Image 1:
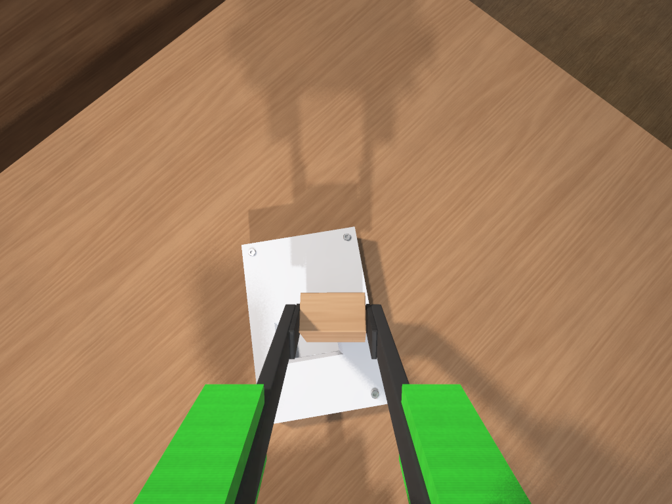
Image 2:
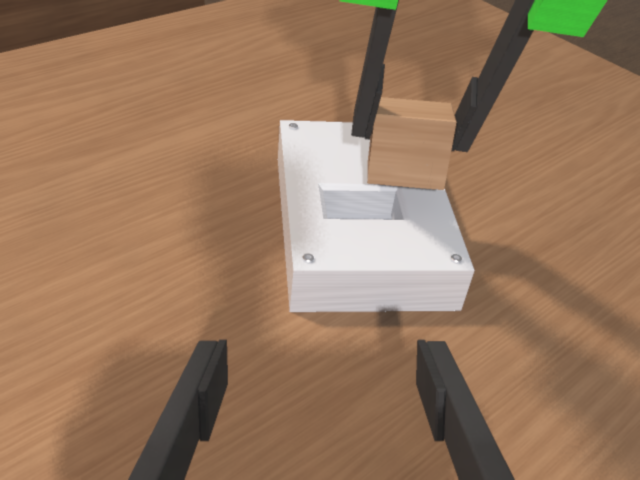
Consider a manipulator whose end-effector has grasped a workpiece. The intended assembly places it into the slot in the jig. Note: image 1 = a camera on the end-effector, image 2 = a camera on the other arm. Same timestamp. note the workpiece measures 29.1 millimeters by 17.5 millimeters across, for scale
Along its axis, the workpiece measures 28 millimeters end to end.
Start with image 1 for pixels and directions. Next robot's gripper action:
Swing the workpiece's tail end 2° right and 9° down in the image, pivoting on its leading end. Twist it 10° counterclockwise, as seen from its tail end. Move the workpiece 14.7 mm left and 6.4 mm down in the image. Then push it straight in.
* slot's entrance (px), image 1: (308, 338)
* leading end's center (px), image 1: (335, 324)
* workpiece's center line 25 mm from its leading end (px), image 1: (332, 313)
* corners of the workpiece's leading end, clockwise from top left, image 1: (308, 308), (364, 307), (365, 342), (306, 342)
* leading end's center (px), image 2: (404, 176)
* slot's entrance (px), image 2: (363, 201)
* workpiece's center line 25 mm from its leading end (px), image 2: (413, 116)
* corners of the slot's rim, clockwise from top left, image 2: (323, 186), (396, 187), (404, 216), (328, 215)
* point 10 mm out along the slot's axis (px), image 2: (366, 180)
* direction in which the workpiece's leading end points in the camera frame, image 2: [-0.07, 0.84, 0.54]
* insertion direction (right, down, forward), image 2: [-0.10, 0.74, 0.67]
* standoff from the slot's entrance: 9.3 mm
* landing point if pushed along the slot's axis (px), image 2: (400, 195)
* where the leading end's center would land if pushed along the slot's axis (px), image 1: (336, 325)
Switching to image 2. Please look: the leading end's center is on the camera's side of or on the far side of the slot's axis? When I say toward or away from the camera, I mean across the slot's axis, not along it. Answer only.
far side
